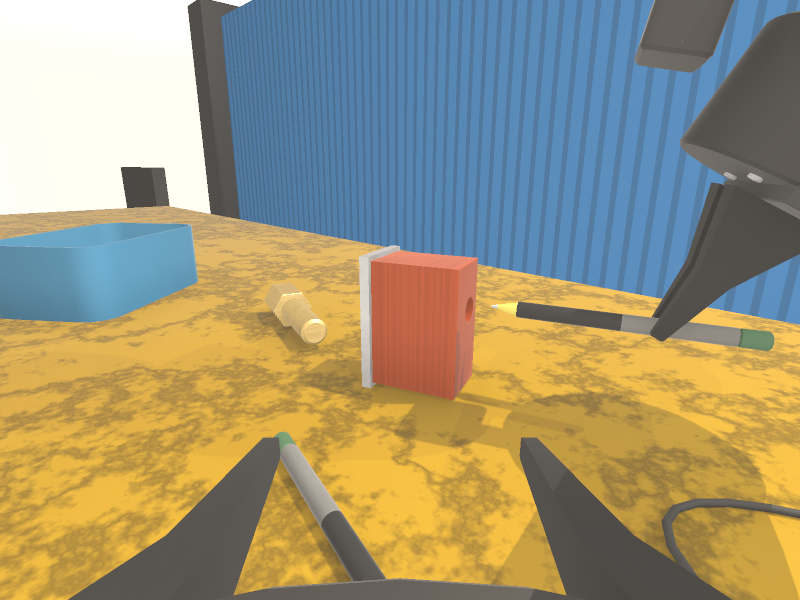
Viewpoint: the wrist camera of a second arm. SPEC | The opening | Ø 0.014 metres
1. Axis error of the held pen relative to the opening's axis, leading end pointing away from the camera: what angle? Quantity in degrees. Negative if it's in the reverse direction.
0.0
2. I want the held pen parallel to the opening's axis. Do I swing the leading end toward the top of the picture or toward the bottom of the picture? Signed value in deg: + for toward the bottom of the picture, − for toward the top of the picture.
0.0
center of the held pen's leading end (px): [491, 306]
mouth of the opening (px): [469, 309]
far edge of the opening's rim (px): [472, 309]
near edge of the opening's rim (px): [465, 309]
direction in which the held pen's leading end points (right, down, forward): [-0.91, -0.12, 0.41]
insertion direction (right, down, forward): [-0.91, -0.12, 0.41]
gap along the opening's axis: 12 mm
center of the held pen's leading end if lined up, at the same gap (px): [491, 312]
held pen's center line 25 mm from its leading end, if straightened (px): [540, 312]
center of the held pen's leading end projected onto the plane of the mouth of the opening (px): [469, 303]
